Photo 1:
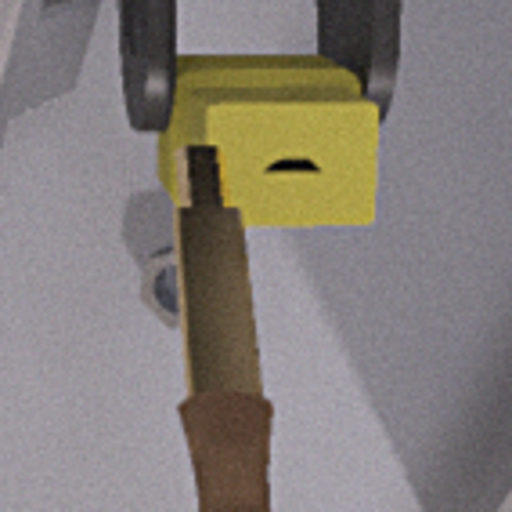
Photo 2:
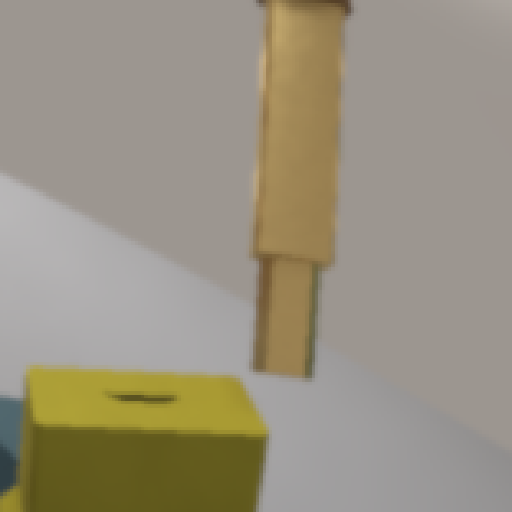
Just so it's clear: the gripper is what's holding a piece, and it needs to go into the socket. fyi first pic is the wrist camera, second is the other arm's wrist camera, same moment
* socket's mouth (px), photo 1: (292, 165)
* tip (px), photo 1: (200, 148)
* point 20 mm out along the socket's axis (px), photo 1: (347, 216)
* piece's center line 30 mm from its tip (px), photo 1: (225, 403)
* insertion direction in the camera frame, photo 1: [-0.11, -0.46, 0.88]
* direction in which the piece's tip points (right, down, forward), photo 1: [-0.02, -0.86, 0.51]
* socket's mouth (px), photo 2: (143, 398)
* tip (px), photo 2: (283, 375)
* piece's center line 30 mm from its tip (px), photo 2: (304, 10)
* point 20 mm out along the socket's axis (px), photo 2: (169, 136)
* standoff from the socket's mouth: 0.003 m
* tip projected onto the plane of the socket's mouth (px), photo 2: (277, 418)
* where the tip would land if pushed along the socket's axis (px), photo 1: (194, 140)

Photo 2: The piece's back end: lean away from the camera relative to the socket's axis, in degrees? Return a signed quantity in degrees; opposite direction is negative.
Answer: +32

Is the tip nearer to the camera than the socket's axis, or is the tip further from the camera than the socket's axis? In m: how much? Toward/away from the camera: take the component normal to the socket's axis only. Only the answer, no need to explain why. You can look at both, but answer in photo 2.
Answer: 0.000 m

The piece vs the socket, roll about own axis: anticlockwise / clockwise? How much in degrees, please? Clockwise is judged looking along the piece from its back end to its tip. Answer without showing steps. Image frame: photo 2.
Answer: clockwise, 1°

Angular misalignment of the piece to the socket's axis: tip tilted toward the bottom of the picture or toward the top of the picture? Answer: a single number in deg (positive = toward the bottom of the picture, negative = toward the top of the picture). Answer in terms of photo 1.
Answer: -31

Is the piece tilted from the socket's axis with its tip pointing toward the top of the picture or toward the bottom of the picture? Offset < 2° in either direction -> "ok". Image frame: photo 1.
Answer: up

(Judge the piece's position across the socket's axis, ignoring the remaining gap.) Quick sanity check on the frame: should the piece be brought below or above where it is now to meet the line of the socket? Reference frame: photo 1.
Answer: Below

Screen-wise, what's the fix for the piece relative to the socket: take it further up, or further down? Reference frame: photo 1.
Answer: Take it further down on the screen.
